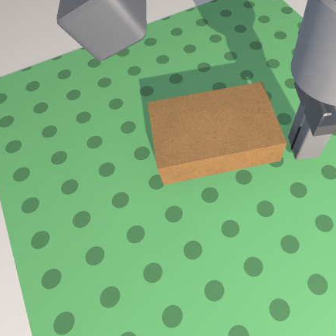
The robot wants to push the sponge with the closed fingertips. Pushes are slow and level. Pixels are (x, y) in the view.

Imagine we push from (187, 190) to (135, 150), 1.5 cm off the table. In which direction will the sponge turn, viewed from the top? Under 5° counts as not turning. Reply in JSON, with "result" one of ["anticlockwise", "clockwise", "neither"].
{"result": "clockwise"}

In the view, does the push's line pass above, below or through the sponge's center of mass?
Below it

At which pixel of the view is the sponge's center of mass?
(214, 131)

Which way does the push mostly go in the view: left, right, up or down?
left
